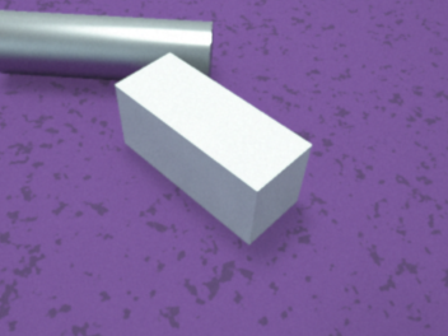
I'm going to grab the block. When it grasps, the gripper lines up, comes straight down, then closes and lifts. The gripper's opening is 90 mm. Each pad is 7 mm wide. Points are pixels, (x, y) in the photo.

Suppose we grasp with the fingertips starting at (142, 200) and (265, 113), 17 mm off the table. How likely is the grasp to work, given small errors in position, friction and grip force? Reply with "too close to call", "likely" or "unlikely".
likely
